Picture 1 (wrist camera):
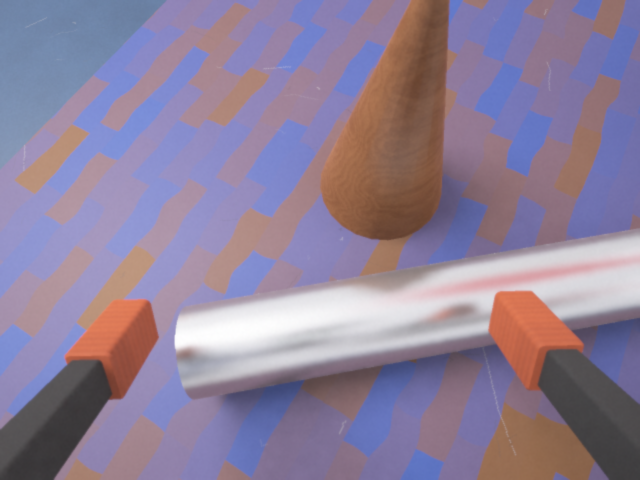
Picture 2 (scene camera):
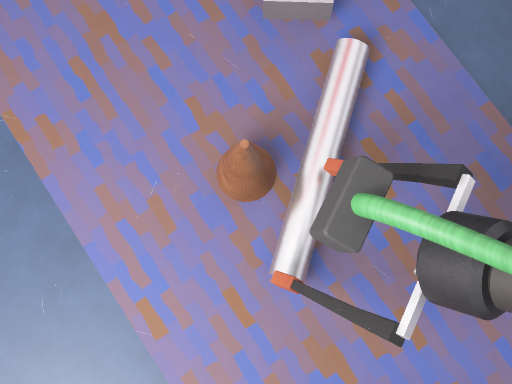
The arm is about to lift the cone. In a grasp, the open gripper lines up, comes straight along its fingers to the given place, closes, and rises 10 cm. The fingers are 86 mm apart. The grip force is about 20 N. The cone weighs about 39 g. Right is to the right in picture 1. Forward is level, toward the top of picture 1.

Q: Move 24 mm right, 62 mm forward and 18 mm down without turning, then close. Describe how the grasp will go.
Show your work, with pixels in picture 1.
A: Open fingertips: (270, 153) and (511, 147)
Their height above the table: 25 mm
Way in: clear.
The fingers overlap it by 22 mm from their tips.
Width at the pads: 37 mm
Once gripped, the pads press on it about 20° from head-on.
Weight: about 39 g
Center of mass: (389, 150)
The pads can hold that.
Answer: It's held firmly, and lifts cleanly.

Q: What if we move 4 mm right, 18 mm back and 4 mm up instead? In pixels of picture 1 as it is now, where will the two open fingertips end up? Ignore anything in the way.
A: (153, 397) and (528, 388)

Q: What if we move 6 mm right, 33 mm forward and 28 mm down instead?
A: (217, 239) and (460, 233)

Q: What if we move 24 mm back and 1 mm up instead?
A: (137, 421) and (508, 413)
